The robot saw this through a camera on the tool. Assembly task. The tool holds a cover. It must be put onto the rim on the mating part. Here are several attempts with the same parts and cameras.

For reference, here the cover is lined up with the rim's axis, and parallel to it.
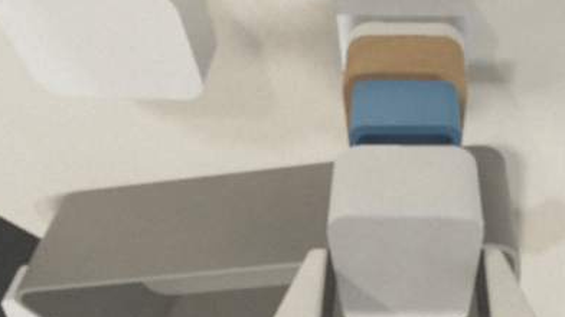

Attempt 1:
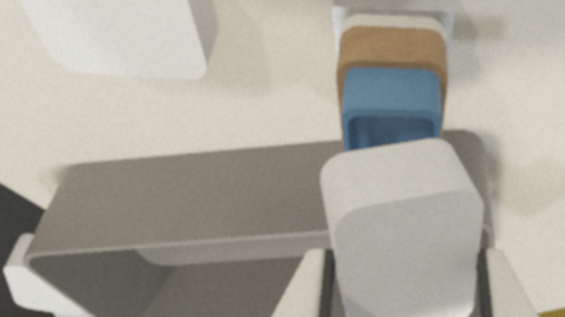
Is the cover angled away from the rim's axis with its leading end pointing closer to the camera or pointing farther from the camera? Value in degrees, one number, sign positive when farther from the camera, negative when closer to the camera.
+11
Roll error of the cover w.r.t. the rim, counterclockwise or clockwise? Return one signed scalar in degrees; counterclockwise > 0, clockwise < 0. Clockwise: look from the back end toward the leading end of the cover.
+2
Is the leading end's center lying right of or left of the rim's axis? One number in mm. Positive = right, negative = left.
+0.7
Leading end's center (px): (392, 221)
